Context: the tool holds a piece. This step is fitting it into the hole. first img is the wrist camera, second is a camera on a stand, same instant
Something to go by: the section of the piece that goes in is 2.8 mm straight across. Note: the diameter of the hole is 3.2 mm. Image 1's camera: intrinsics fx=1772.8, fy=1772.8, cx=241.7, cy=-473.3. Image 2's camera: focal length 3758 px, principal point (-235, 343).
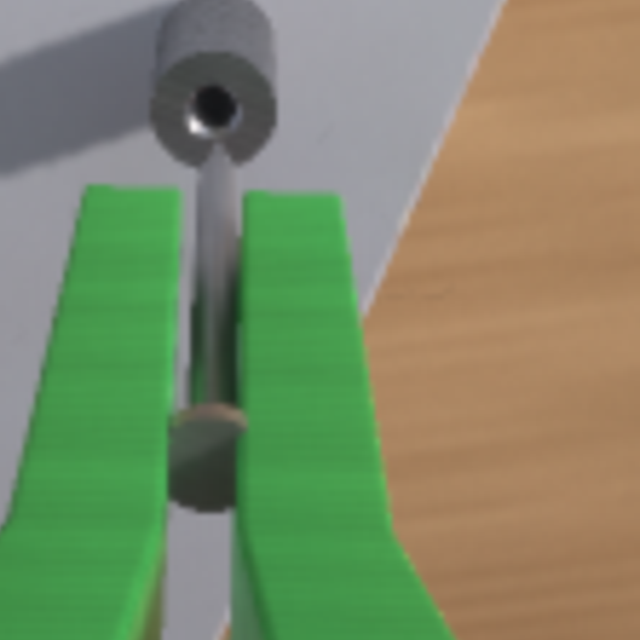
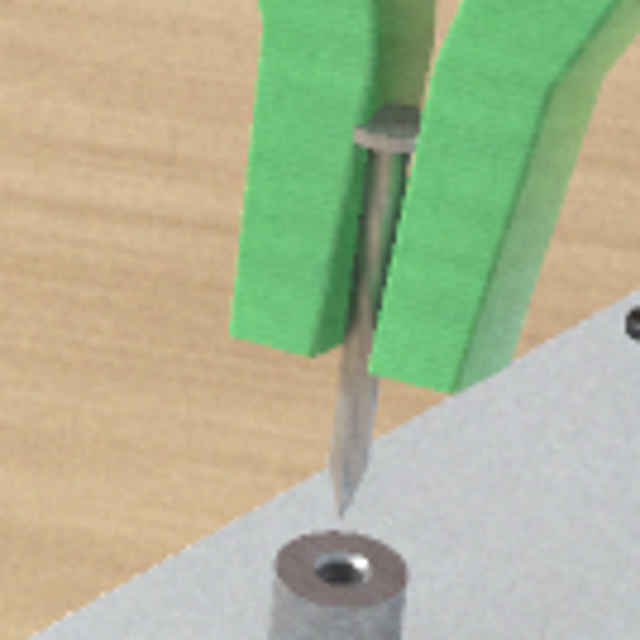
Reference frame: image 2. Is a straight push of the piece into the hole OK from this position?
No. Swing the piece's tail end 6° nearer to the camera, pivoting on its tip. Then push it straight in.
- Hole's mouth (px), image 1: (213, 111)
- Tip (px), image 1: (219, 142)
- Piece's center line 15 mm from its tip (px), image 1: (215, 286)
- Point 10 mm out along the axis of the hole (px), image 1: (210, 183)
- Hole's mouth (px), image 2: (341, 568)
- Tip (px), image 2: (340, 516)
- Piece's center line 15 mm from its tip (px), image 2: (367, 318)
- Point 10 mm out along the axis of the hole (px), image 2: (354, 447)
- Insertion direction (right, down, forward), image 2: [0.00, 0.85, 0.53]
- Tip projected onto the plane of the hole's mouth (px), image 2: (336, 565)
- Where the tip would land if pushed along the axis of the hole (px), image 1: (220, 114)
